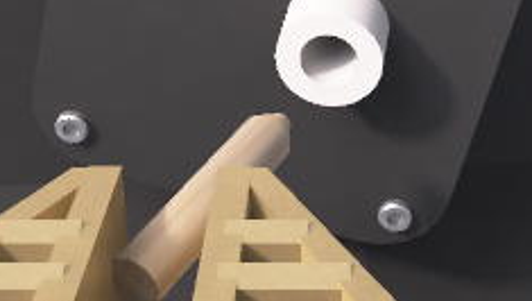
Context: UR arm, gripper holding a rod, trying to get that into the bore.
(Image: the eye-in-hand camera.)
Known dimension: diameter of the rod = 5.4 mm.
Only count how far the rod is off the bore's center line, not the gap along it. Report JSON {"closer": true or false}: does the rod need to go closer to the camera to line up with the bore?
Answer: {"closer": true}

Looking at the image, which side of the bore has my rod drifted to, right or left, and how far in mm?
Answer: Left, 3.1 mm

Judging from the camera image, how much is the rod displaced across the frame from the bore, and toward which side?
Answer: 3.1 mm toward the left

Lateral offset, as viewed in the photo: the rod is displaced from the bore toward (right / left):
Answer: Left

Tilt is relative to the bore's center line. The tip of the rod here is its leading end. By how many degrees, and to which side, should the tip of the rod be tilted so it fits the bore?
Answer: 18.5° to the left

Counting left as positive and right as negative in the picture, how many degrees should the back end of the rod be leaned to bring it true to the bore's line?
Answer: -18.5°

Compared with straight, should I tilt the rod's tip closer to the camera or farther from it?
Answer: Farther from the camera.

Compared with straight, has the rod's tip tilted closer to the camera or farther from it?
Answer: Closer to the camera.

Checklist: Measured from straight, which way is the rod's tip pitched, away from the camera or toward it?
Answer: The tip is pitched 4.8° toward the camera.
